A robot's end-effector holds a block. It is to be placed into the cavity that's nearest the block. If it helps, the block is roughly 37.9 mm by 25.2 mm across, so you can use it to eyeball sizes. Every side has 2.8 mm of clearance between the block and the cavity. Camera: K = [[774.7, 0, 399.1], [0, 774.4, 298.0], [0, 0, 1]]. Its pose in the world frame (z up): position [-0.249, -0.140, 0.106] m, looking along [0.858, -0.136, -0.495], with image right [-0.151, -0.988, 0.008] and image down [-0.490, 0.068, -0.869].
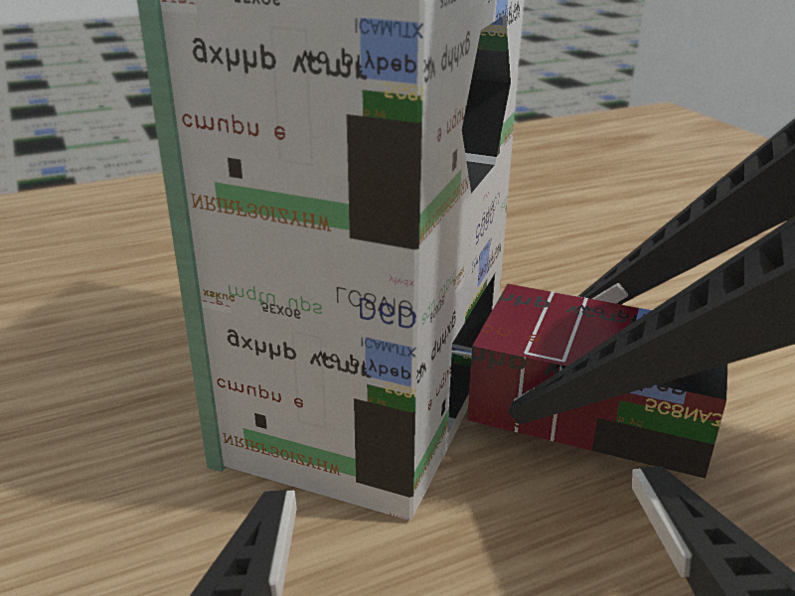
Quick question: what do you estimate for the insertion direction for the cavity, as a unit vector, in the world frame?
[0.50, 0.87, 0.00]

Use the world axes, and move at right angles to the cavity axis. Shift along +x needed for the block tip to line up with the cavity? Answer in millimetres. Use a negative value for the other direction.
-1.9

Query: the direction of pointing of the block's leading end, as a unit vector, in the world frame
[0.50, 0.87, 0.00]

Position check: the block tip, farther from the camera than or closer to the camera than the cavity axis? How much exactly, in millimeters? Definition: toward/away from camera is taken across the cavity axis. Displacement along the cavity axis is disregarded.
farther, 1.8 mm

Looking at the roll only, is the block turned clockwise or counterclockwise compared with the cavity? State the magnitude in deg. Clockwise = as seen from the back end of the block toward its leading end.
0°

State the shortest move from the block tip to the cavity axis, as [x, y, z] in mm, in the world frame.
[-1.9, 1.1, 0.0]

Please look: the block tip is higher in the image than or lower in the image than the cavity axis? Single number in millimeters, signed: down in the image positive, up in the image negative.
-1.2
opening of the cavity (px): (472, 349)
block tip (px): (488, 349)
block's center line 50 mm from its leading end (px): (663, 386)
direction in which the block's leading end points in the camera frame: [-0.93, -0.19, 0.31]
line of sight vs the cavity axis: 78°
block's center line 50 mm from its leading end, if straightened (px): (663, 386)
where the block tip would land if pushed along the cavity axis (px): (474, 346)
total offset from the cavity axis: 2.2 mm
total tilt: 0°
